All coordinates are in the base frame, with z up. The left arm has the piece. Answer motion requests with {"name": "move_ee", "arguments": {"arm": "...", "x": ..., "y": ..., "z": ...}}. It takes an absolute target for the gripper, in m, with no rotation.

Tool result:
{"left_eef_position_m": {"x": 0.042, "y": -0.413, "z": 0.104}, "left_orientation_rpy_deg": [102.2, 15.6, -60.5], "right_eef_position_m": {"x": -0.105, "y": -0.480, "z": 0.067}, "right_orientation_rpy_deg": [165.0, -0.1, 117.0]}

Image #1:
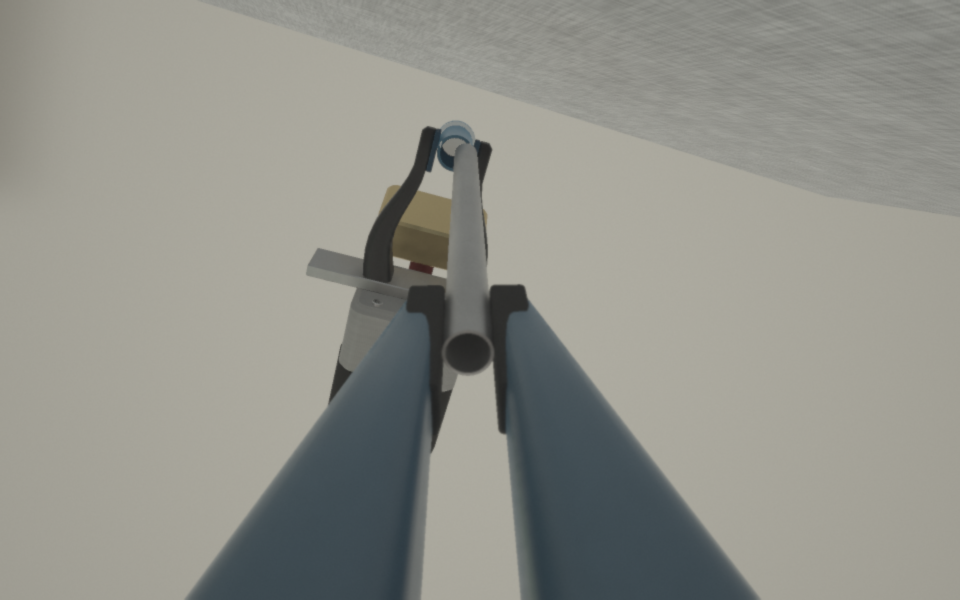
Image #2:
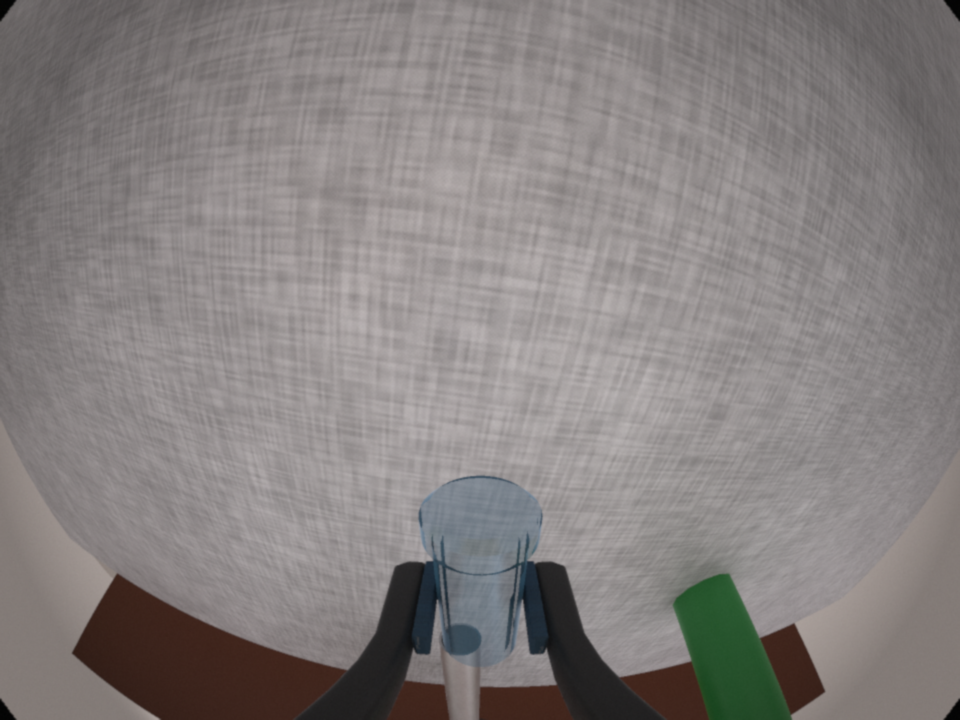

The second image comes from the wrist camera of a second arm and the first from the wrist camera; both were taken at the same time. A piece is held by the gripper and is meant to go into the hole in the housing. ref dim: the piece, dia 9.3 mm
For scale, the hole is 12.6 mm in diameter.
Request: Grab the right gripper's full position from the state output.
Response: {"x": -0.105, "y": -0.480, "z": 0.067}
